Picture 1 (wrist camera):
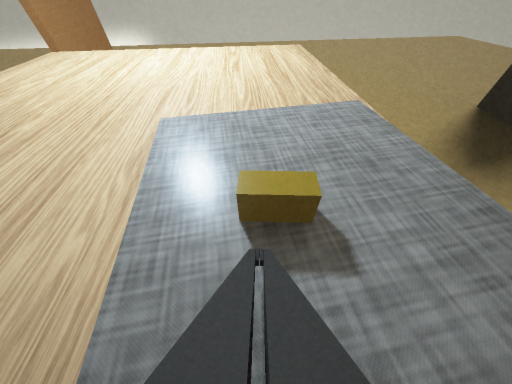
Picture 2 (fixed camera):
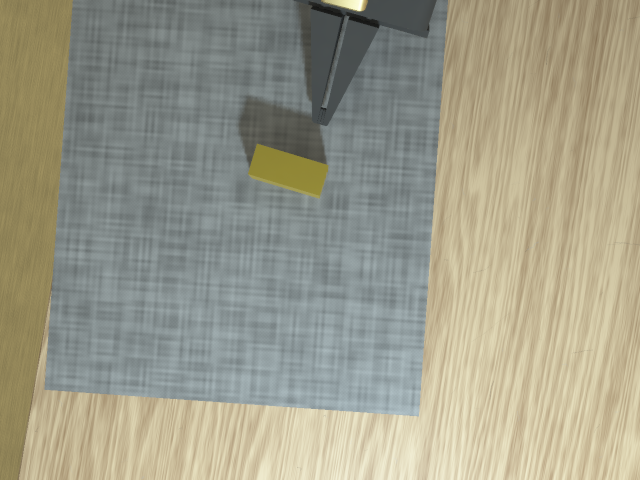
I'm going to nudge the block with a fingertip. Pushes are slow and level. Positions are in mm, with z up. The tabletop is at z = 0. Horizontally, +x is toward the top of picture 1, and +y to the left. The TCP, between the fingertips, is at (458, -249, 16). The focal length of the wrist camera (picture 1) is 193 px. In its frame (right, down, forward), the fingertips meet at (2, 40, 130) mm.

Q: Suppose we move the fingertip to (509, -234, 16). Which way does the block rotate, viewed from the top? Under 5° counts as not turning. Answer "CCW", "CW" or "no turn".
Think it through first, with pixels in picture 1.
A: The push goes from (259, 251) to (241, 194).
In picture 1, it goes mostly up.
The center of mass is at (276, 197).
The push's line passes left of the center of mass.
Pushing up, left of the center of mass, turns it clockwise.
Answer: CW

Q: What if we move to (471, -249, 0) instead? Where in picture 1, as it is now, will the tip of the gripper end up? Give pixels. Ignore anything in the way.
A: (259, 244)

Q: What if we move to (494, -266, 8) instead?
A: (279, 214)

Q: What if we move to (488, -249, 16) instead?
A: (258, 215)

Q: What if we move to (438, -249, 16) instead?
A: (259, 283)
